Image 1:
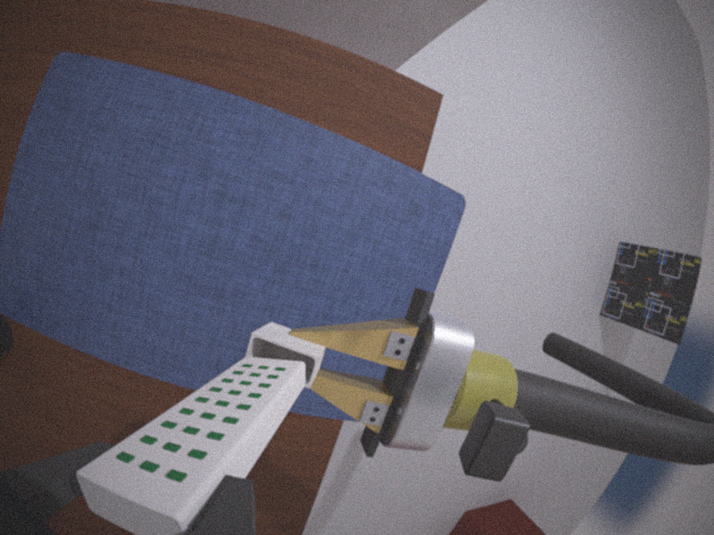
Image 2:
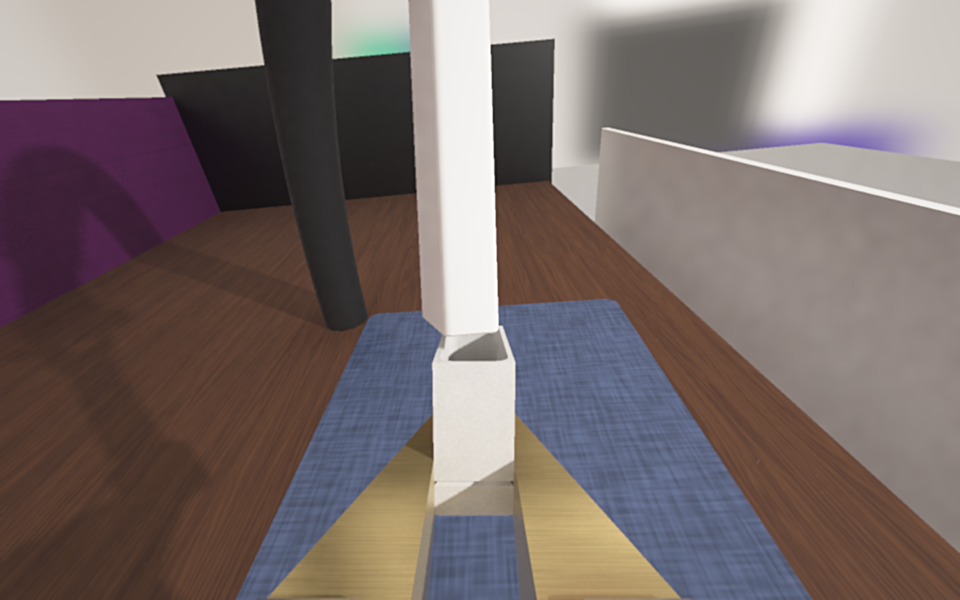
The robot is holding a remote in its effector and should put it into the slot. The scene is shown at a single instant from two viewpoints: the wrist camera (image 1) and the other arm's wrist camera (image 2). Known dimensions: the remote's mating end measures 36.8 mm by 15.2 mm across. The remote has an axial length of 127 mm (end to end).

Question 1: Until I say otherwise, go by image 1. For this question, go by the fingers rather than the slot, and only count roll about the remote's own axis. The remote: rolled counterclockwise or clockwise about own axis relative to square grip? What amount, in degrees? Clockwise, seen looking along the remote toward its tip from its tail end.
0°
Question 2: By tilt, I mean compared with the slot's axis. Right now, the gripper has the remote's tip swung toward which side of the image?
Right
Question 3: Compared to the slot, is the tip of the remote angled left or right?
Right.
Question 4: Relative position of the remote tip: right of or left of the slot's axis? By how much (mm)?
Left, 2.6 mm
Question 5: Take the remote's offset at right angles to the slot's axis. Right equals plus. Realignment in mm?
2.6 mm
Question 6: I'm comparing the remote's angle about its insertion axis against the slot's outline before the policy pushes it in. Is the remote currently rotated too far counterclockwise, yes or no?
Yes.
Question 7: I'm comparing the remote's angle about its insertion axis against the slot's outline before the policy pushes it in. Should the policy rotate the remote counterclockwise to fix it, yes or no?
No.
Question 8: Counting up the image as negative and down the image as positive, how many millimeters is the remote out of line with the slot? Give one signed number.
+5.0 mm
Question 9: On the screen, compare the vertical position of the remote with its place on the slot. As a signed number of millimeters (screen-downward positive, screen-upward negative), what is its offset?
+5.0 mm
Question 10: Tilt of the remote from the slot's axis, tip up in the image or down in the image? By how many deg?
Up, 1°
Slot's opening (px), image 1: (280, 361)
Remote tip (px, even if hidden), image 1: (274, 371)
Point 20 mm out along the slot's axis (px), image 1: (271, 371)
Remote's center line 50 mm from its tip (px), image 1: (239, 406)
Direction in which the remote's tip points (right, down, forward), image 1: [0.07, -0.02, 1.00]
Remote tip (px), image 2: (455, 323)
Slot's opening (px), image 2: (473, 340)
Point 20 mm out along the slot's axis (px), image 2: (473, 275)
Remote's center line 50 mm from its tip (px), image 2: (449, 156)
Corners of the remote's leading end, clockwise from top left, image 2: (423, 317), (462, 314), (498, 332), (445, 337)
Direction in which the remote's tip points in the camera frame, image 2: [0.03, 1.00, 0.08]
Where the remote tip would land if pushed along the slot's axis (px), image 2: (455, 340)
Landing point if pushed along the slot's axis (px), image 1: (276, 368)
